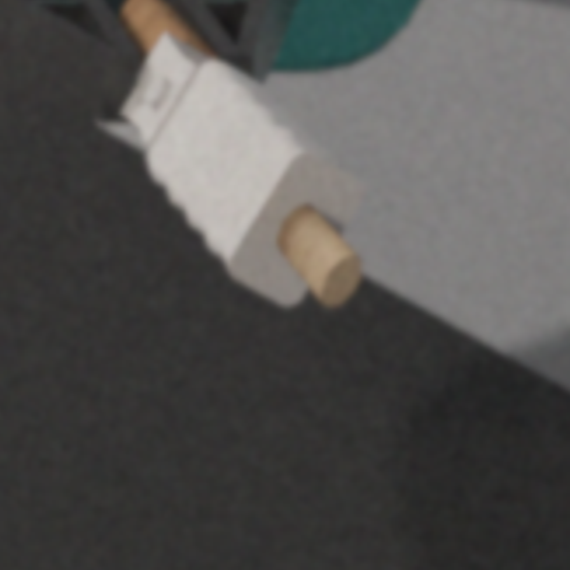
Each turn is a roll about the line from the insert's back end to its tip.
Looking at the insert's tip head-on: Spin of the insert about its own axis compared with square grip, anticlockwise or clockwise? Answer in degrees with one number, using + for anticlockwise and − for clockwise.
-30
